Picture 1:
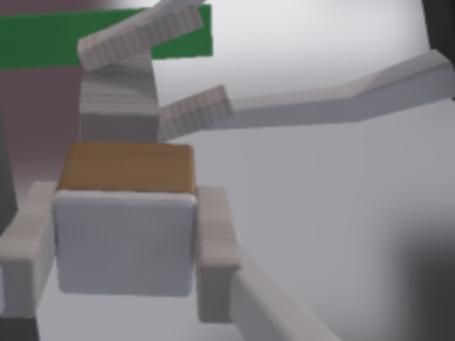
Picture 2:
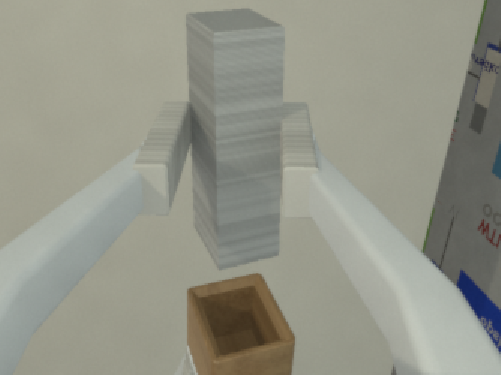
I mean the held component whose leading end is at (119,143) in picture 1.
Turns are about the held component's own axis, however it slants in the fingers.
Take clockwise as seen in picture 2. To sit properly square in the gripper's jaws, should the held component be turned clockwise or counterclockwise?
clockwise
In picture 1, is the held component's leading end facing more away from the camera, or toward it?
toward
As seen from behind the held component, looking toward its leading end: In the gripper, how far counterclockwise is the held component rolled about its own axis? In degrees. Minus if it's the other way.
+24.1
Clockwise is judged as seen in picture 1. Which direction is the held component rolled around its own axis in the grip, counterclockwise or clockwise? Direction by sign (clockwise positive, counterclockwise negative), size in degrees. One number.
+24.1
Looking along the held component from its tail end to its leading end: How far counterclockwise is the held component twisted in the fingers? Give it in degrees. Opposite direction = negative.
+24.1
